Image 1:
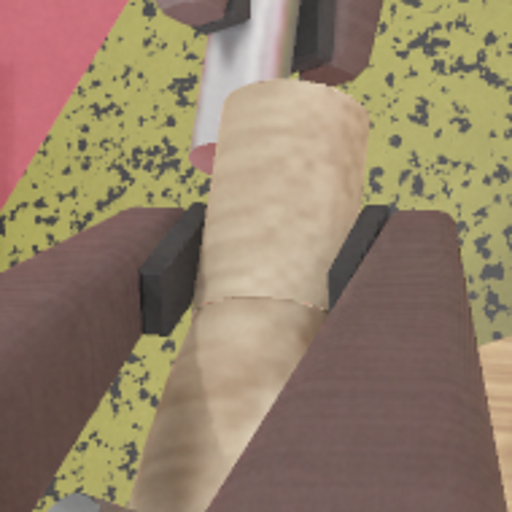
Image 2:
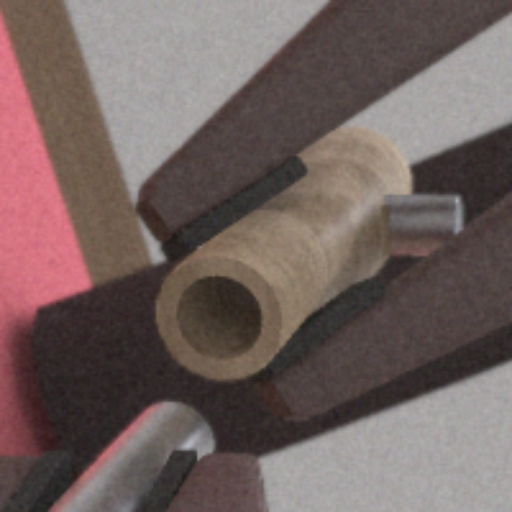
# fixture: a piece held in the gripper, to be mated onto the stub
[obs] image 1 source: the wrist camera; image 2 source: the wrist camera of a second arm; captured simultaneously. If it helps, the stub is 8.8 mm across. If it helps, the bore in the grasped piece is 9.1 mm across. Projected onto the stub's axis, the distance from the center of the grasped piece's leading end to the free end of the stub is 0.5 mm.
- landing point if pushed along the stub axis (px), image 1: (297, 107)
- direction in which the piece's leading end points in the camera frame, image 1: [0.01, -0.88, 0.48]
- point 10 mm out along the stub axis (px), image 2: (198, 412)
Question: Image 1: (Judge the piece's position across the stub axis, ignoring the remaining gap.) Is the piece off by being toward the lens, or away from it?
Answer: Toward the lens, 13.7 mm.
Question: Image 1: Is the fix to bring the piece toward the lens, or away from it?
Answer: Away from the lens, 13.7 mm.
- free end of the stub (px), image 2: (173, 441)
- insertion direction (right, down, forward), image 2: [-0.08, 0.28, -0.96]
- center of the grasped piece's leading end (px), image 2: (219, 318)
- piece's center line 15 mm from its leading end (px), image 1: (278, 256)
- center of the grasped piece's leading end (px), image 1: (297, 112)
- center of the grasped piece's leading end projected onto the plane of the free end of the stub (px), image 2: (218, 319)
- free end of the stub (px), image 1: (233, 161)
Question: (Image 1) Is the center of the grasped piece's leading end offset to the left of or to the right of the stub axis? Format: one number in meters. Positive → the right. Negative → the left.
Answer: 0.0054
